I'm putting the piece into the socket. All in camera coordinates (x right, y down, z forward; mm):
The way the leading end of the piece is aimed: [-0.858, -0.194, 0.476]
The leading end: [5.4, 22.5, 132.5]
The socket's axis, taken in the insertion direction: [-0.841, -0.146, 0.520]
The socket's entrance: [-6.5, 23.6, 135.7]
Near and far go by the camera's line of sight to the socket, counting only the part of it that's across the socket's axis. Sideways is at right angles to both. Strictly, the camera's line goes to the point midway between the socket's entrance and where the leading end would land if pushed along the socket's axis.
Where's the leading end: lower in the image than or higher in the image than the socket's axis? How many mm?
4 mm higher
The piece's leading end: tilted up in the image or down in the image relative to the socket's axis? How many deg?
2° up
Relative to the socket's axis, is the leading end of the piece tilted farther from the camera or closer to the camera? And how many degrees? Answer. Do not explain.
3° closer
